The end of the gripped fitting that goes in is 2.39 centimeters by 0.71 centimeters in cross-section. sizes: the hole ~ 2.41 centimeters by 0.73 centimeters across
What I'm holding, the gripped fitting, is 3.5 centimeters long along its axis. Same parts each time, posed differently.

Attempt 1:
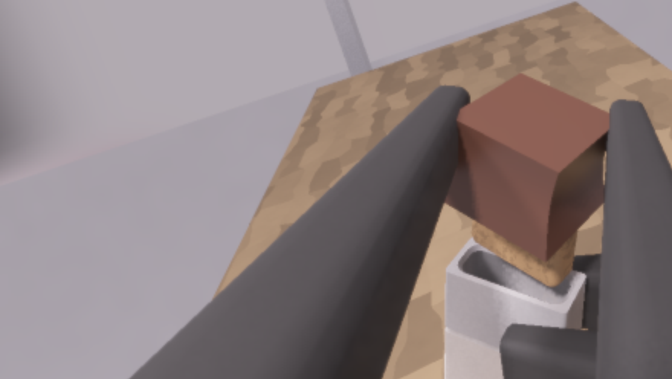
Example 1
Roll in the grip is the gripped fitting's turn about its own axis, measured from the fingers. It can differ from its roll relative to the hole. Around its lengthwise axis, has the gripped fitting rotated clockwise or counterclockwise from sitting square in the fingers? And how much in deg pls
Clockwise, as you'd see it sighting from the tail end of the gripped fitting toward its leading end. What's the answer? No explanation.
clockwise, 29°

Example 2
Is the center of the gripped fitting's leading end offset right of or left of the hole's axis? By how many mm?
right, 0.7 mm

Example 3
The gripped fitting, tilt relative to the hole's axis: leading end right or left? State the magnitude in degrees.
left, 3°

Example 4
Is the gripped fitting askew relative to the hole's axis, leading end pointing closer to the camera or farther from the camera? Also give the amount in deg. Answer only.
farther, 1°

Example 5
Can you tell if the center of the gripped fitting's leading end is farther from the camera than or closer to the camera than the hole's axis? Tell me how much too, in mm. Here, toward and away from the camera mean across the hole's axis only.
farther, 1.8 mm

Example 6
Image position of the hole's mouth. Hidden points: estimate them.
(516,272)

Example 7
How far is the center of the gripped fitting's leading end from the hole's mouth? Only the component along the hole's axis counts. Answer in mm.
3.4 mm

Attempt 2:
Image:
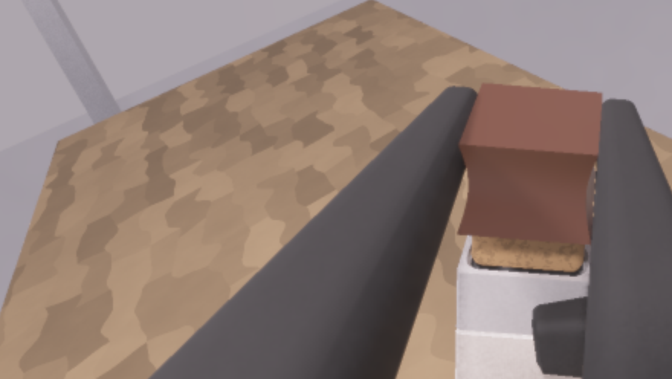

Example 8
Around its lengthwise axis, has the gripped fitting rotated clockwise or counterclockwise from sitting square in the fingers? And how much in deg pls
0°

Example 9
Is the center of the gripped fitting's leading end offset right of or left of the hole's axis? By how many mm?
0.0 mm

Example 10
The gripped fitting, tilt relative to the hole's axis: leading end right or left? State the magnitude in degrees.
0°

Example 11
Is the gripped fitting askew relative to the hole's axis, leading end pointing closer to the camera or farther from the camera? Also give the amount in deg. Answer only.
0°

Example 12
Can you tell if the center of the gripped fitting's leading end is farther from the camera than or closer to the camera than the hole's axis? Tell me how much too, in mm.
0.0 mm

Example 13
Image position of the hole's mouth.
(528,256)

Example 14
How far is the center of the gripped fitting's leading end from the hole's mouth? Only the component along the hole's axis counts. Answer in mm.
0.1 mm

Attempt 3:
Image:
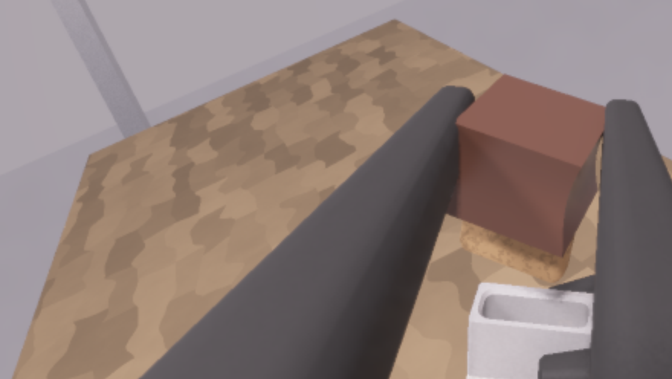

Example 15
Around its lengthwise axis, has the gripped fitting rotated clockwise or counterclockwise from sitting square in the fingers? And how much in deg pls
clockwise, 15°

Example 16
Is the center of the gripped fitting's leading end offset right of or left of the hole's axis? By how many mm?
left, 5.7 mm

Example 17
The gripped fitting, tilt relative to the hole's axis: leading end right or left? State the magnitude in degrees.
left, 6°

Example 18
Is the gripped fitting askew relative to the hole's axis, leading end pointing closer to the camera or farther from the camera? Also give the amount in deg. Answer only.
farther, 1°

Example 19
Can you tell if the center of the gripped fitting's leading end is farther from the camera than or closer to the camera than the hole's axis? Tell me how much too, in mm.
closer, 3.3 mm

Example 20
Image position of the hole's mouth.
(536,307)

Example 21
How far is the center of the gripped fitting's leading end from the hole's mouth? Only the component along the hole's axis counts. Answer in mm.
17.1 mm

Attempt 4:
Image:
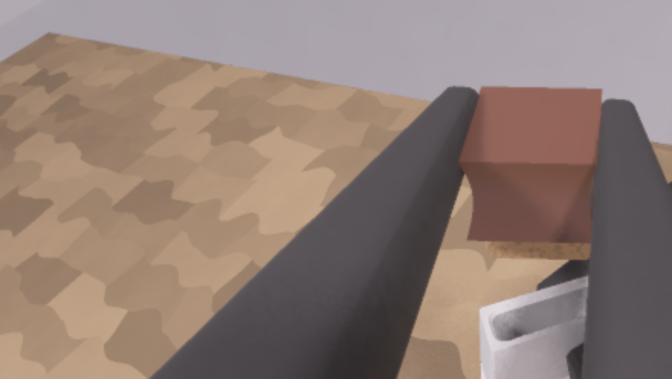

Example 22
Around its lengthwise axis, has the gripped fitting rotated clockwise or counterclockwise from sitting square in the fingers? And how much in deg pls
0°

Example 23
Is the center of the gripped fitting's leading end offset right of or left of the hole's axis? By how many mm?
left, 1.7 mm

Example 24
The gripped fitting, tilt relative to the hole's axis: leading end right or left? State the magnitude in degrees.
right, 3°

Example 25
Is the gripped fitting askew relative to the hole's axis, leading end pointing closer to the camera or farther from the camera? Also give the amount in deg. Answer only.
farther, 4°

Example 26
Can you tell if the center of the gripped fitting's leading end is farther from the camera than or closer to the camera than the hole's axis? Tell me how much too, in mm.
farther, 3.8 mm

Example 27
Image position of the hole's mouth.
(547,310)

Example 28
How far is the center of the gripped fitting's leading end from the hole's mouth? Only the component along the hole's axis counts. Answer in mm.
14.8 mm

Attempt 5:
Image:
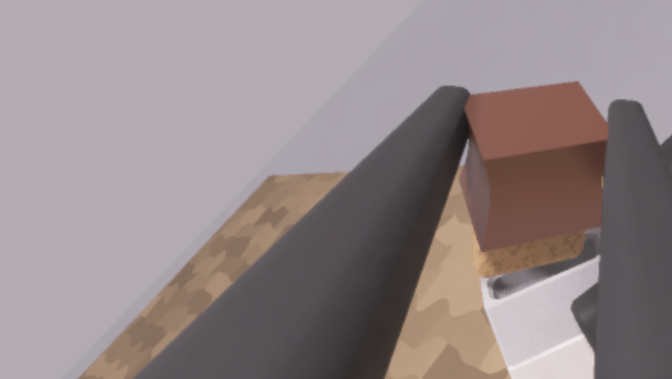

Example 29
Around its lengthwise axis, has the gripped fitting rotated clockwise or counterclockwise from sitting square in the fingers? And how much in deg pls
counterclockwise, 23°

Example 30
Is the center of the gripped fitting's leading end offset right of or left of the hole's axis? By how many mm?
left, 2.8 mm

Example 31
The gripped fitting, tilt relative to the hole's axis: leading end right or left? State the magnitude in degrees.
left, 18°

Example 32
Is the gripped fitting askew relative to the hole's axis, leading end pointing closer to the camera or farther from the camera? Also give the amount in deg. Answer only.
farther, 9°

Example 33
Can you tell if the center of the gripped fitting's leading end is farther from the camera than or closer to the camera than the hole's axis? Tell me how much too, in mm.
0.0 mm

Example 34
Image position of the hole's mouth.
(545,265)

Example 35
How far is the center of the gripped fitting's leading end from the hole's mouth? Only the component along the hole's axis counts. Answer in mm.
3.8 mm

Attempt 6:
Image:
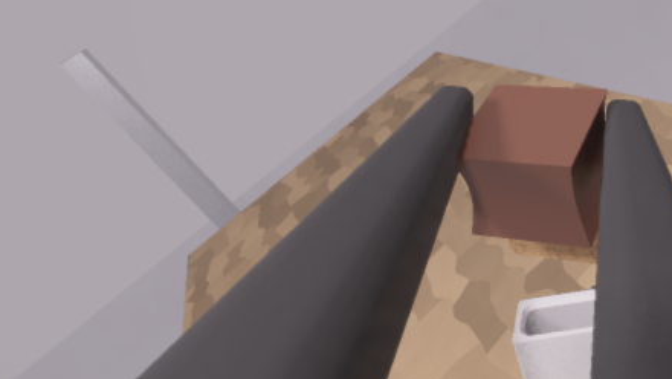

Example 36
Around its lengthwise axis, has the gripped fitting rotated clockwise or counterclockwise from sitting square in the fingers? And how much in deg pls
clockwise, 15°

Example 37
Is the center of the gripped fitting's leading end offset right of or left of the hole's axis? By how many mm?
right, 0.6 mm

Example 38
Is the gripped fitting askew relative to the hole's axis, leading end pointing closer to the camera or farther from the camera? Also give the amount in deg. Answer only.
farther, 6°

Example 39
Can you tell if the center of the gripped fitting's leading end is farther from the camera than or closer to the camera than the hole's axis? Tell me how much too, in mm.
farther, 2.4 mm

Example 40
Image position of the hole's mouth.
(577,312)

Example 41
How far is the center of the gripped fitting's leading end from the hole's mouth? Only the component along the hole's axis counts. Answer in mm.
16.2 mm

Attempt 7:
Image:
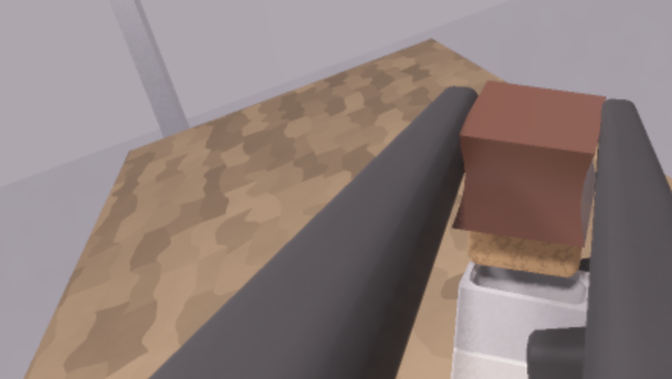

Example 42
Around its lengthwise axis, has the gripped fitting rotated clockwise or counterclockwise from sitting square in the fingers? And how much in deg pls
clockwise, 4°

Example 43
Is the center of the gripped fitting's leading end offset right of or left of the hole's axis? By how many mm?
left, 1.9 mm

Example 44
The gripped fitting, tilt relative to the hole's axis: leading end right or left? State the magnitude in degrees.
right, 1°

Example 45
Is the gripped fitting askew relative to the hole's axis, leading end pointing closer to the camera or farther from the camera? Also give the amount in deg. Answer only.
farther, 1°

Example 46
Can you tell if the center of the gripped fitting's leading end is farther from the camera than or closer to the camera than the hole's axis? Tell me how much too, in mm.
farther, 0.3 mm

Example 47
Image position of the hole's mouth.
(530,280)

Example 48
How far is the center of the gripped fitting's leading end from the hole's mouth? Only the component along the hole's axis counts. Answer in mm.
4.9 mm

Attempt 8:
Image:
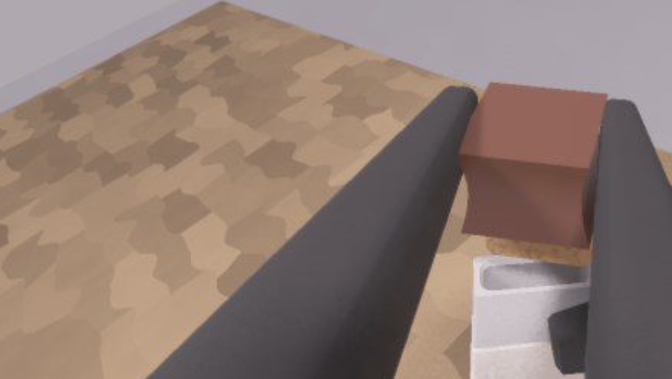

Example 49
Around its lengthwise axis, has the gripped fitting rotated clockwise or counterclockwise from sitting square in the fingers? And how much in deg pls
clockwise, 7°

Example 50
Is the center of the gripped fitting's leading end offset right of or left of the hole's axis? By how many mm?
right, 0.6 mm

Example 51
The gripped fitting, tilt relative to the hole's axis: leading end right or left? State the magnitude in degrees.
right, 5°

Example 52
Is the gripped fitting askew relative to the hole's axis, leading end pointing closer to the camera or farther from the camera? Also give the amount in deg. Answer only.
farther, 5°

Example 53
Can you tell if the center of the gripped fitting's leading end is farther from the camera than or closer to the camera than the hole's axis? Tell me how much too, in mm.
closer, 4.4 mm

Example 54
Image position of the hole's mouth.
(536,271)

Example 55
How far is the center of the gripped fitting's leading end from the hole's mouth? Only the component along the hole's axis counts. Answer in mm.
10.8 mm
